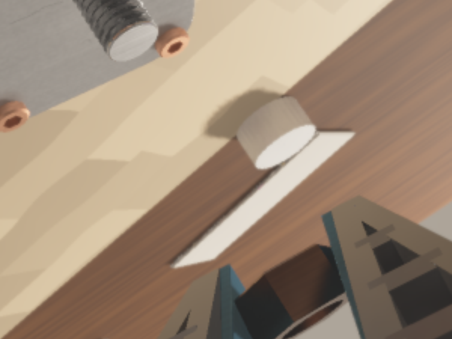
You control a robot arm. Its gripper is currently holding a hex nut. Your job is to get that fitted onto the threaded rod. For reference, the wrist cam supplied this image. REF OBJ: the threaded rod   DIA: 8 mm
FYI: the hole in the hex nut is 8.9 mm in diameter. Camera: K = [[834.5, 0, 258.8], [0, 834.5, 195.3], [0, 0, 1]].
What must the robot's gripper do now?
It's lined up and straight, so slide it straight on.
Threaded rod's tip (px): x=134, y=43
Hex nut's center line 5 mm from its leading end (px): x=304, y=307
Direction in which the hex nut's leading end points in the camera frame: [-0.52, -0.81, 0.28]
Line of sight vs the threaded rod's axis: 61 degrees
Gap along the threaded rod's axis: 37.3 mm
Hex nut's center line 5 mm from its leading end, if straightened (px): x=304, y=307
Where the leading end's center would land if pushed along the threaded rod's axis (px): x=134, y=43
